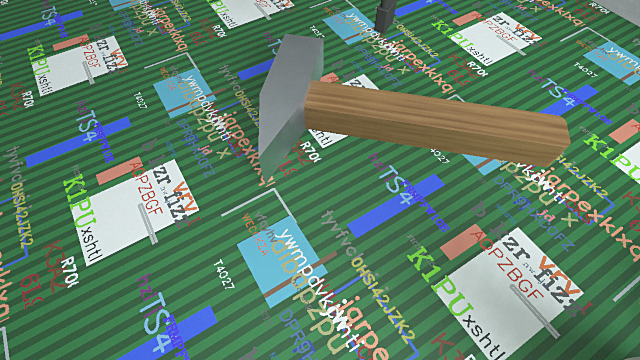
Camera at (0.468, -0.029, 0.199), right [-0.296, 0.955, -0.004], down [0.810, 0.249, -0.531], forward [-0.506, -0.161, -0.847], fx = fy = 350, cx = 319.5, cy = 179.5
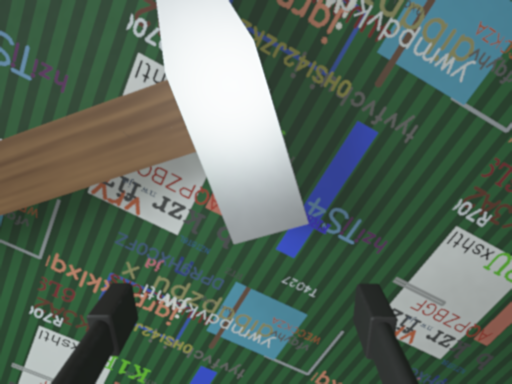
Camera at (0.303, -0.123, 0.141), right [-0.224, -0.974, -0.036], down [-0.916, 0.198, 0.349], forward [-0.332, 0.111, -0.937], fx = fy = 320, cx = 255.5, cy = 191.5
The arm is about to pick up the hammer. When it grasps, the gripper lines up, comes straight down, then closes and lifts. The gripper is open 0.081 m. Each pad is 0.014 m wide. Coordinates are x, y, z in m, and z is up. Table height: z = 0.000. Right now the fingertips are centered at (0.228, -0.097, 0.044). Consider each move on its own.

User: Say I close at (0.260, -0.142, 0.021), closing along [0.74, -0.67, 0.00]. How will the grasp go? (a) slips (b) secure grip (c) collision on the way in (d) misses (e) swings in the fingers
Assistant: a

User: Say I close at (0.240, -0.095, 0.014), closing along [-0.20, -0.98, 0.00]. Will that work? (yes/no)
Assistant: no

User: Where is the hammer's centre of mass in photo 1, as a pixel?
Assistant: (301, 96)
